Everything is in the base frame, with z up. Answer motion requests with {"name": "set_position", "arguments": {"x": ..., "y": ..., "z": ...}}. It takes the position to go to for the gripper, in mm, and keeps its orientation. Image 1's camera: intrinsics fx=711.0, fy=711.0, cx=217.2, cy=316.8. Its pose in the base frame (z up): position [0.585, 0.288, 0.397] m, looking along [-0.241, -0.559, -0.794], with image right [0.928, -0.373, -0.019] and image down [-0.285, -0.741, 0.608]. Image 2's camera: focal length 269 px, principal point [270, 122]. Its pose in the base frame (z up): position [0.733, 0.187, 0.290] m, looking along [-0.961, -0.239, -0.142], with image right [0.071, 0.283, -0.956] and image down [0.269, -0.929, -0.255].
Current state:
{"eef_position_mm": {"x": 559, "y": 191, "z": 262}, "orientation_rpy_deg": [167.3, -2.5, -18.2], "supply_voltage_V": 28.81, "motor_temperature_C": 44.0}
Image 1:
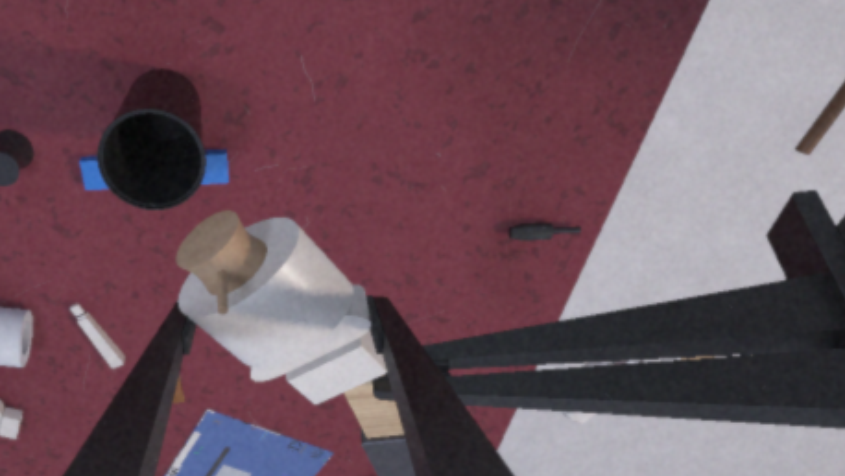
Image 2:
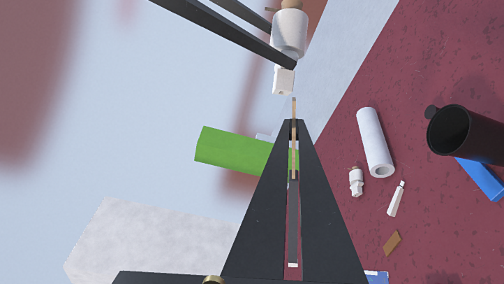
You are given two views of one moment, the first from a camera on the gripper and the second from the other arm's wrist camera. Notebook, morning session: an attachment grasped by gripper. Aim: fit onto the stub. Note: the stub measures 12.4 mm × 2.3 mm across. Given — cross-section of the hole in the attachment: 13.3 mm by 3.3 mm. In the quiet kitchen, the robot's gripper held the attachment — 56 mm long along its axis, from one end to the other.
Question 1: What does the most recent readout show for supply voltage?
28.81 V
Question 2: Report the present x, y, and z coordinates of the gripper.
{"x": 559, "y": 191, "z": 262}
